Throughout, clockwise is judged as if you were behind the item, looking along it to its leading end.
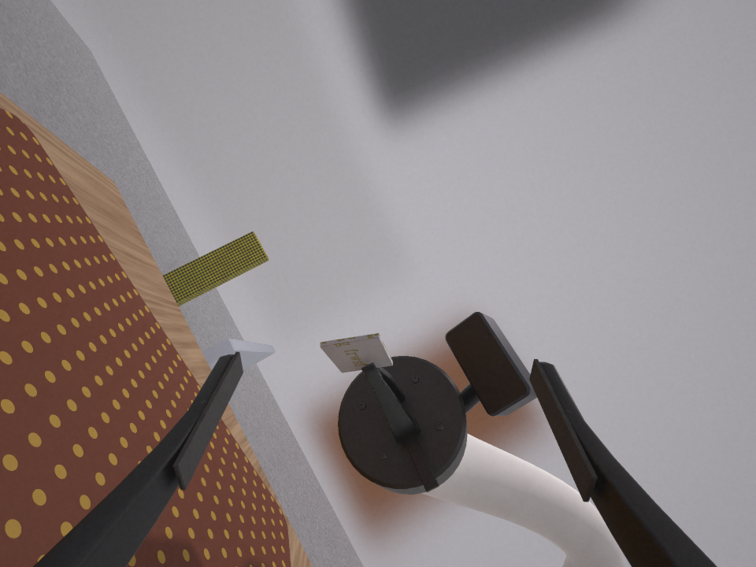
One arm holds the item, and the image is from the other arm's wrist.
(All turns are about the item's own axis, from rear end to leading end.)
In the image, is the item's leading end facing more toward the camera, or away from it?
toward

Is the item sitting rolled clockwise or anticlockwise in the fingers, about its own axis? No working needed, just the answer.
anticlockwise
